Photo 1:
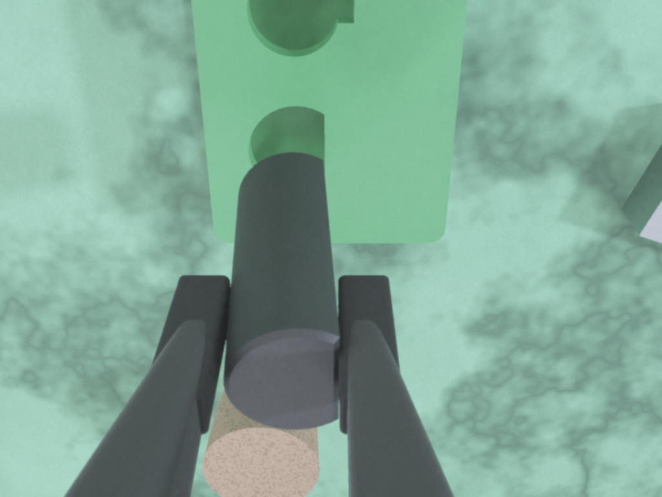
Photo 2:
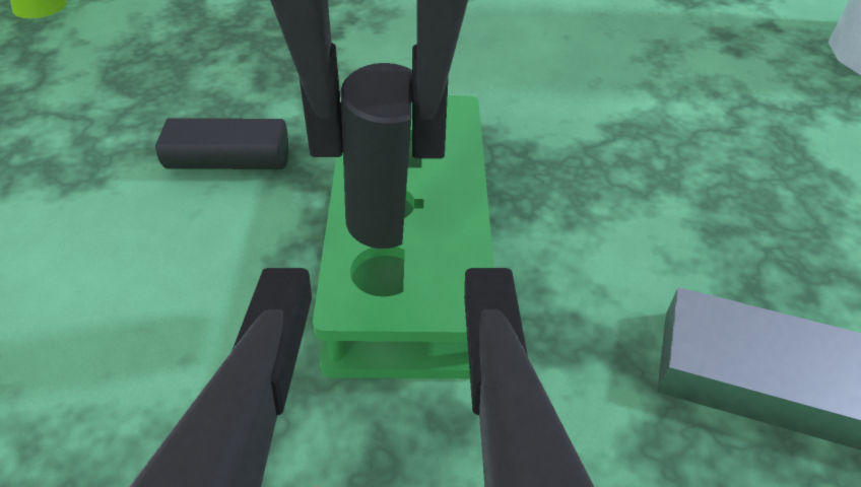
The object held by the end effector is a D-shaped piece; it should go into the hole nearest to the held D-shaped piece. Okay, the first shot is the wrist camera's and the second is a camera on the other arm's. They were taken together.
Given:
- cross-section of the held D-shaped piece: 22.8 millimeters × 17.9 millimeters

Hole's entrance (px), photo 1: (297, 152)
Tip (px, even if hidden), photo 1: (292, 196)
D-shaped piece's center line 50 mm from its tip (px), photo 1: (297, 374)
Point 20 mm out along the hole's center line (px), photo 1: (293, 190)
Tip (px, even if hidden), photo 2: (382, 221)
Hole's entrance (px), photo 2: (384, 270)
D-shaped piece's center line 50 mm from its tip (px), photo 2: (386, 96)
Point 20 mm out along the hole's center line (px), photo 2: (382, 228)
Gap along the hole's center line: 23 mm
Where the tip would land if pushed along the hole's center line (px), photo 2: (384, 269)
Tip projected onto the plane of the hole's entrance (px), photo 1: (296, 152)
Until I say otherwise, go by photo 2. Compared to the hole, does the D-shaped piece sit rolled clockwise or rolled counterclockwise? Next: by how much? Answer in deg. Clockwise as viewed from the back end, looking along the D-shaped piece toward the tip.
0°
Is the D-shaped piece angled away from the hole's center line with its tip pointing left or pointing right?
Left
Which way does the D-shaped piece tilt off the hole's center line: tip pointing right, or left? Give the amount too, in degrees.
Left, 3°
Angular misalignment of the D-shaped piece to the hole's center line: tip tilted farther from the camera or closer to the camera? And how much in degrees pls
Farther, 6°
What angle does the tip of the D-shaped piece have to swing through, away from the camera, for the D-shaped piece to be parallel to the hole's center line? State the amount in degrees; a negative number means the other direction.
-6
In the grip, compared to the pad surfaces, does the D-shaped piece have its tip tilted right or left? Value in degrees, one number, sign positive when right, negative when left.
-3
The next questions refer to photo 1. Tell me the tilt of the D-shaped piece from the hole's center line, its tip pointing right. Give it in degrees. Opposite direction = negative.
-4
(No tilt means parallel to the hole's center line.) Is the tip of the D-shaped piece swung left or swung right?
It's swung left.
